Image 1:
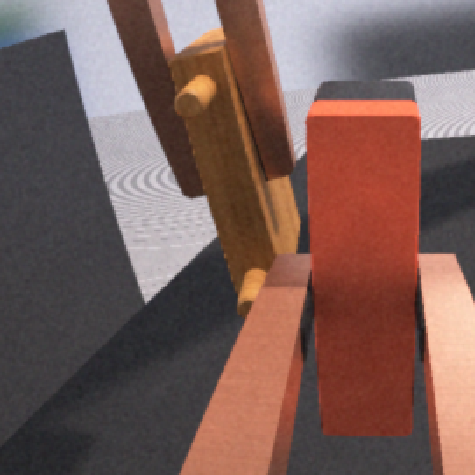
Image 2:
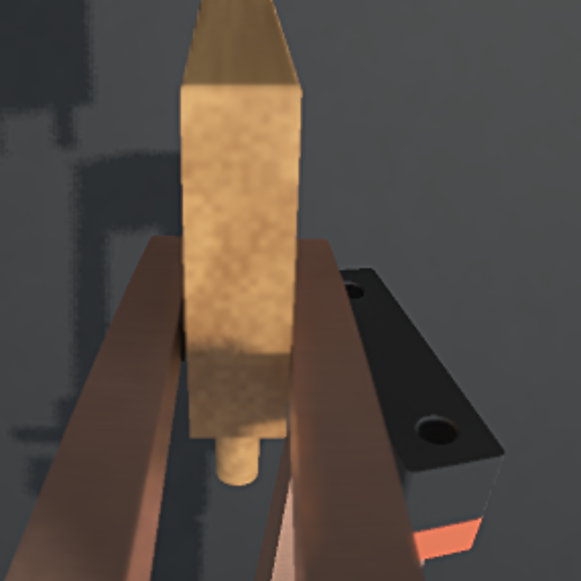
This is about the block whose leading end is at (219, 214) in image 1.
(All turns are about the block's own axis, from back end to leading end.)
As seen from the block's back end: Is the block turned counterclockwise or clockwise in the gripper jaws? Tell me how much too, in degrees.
Counterclockwise, 2 degrees
